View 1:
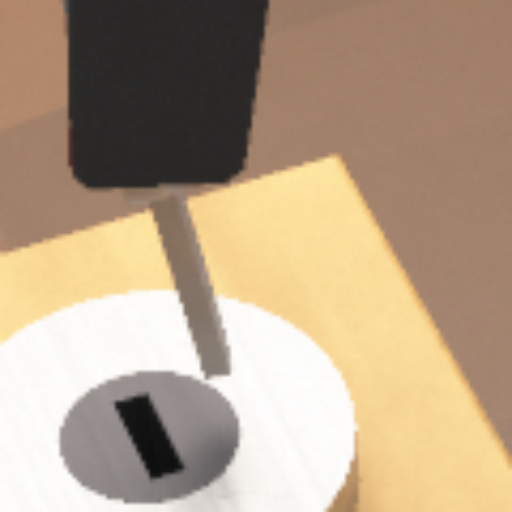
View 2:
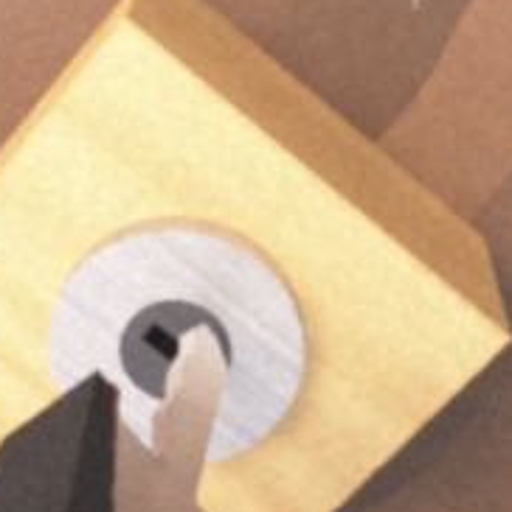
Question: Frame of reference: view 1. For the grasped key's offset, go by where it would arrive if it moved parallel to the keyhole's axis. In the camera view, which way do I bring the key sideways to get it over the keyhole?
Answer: To the left

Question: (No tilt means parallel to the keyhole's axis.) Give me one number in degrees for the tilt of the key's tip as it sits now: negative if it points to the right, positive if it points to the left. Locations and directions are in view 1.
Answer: -8°

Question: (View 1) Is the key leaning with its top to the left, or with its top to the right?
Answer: Top to the left

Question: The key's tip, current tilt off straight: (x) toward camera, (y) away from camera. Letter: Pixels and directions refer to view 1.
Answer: y

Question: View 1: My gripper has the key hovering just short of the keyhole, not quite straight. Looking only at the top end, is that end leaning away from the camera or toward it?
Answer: Toward the camera.

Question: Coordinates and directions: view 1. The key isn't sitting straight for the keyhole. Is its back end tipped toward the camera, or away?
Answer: Toward

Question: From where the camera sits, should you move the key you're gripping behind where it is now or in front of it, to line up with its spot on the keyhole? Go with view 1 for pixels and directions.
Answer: In front

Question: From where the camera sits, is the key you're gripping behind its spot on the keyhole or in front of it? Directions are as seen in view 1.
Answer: Behind

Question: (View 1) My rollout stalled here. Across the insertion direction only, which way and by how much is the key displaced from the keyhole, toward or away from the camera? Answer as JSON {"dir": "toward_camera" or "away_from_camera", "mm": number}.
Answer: {"dir": "away_from_camera", "mm": 1.7}

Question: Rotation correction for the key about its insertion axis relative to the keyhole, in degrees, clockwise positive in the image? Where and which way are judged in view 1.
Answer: -13

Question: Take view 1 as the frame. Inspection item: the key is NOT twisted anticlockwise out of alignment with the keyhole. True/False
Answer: True

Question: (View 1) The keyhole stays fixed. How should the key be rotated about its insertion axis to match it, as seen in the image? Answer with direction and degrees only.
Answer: counterclockwise 13 degrees
